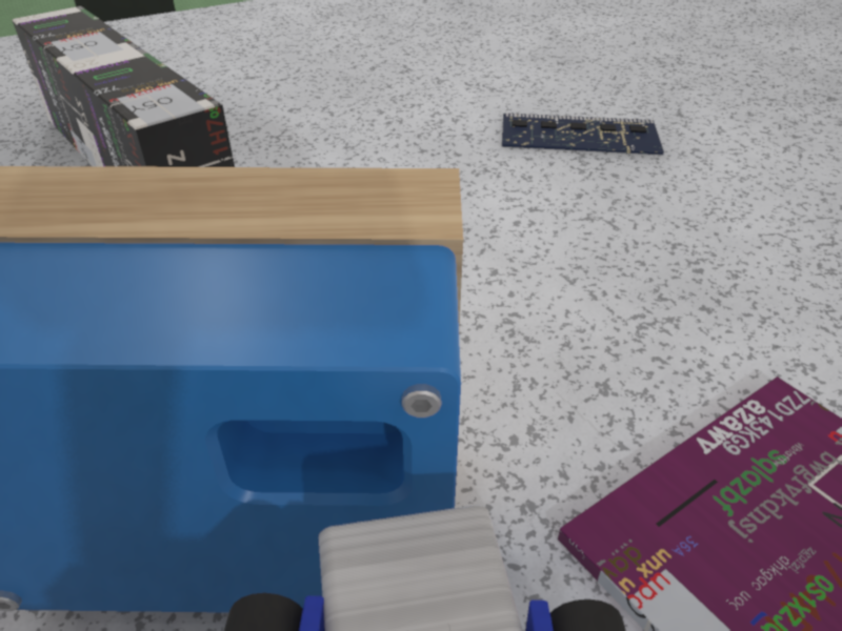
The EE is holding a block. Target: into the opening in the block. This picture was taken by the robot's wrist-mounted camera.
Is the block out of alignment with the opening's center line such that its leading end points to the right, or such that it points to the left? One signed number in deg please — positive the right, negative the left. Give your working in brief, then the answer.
Leading end at (404, 541)
10 mm back along its center line: (416, 607)
If it were straight, that would be at (402, 608)
The difference has a component of 13.9 px to the right
At about 7.49 px/mm, that's 13.9 / 7.49 = 1.9 mm
Its back end leans asin(1.9 / 10) = 11° that way, so its leading end points to the left
Final answer: -11
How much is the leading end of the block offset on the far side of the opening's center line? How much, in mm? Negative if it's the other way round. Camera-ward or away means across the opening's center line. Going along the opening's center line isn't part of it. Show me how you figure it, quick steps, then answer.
Leading end at (404, 541), opening at (312, 465)
Gap along the axis ≈ 11.8 mm
Pushed straight in, it lands at (406, 474)
Its miss has a component of 0.7 px further from the camera
Scale that way ≈ 3.94 px/mm
Offset = 0.7 / 3.94 = 0.2 mm
Final answer: 0.2
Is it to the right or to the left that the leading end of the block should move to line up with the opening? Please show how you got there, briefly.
Leading end at (404, 541), opening at (312, 465)
Gap along the axis ≈ 11.8 mm
Pushed straight in, it lands at (406, 474)
Its miss has a component of 95.0 px to the right
Scale that way ≈ 6.41 px/mm
Offset = 95.0 / 6.41 = 14.8 mm
Final answer: left
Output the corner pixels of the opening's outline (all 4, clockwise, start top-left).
(209, 425), (402, 427), (404, 501), (231, 499)
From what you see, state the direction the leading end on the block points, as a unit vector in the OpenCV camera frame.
[-0.17, -0.64, 0.75]
